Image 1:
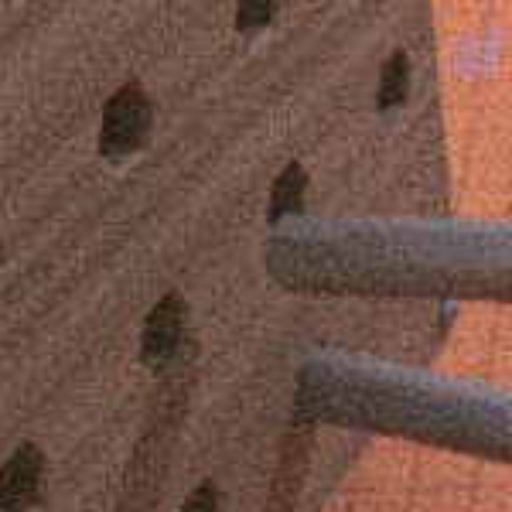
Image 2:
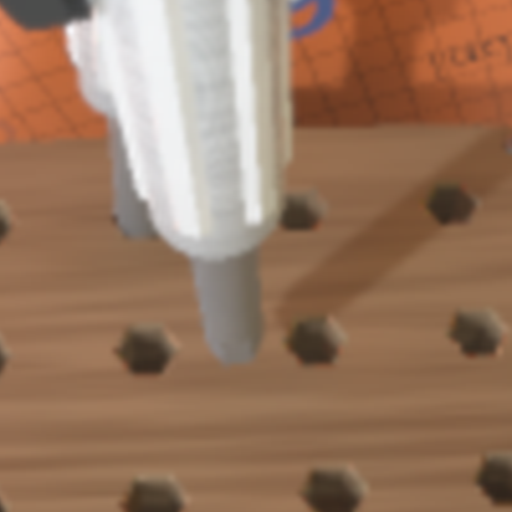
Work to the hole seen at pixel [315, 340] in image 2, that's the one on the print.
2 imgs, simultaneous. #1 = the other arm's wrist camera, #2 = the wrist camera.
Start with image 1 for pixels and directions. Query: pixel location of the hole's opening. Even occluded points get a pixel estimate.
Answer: [165, 336]

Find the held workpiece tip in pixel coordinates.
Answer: [280, 253]

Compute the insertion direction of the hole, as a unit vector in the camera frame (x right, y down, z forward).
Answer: [-0.93, -0.17, 0.34]

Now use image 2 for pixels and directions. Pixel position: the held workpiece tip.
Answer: [235, 341]

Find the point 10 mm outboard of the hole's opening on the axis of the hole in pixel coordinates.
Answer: [320, 309]

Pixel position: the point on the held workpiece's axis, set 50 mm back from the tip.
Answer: [215, 184]

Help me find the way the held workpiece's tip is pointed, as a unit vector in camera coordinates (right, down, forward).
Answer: [0.00, 0.41, 0.91]

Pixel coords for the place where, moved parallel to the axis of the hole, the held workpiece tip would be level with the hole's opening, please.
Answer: [234, 364]

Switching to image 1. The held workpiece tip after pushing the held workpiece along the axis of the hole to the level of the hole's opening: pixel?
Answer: [224, 241]

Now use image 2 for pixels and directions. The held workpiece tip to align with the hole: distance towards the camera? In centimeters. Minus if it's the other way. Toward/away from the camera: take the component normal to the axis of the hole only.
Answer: -0.62

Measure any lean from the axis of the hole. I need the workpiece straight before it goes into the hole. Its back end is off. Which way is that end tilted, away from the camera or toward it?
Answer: Toward the camera.

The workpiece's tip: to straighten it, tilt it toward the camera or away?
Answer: Toward, by 8°.

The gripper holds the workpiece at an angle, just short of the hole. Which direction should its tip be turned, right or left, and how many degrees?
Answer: Left, 3 degrees
